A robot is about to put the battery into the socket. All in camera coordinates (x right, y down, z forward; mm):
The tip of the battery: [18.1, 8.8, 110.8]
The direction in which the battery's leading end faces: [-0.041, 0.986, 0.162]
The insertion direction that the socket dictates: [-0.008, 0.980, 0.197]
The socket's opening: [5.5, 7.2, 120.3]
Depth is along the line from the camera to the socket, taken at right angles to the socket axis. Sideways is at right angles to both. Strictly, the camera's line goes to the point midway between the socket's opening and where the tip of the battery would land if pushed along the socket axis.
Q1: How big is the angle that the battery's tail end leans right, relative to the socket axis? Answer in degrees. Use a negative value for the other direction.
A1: 2

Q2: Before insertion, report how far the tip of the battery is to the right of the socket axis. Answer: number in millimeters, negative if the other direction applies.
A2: 13.6

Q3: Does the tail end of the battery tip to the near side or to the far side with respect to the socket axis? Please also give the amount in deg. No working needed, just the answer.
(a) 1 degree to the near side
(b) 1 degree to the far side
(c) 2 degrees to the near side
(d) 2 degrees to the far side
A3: d

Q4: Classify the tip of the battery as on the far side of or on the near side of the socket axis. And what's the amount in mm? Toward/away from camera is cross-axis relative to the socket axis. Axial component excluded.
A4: near side, 8.2 mm
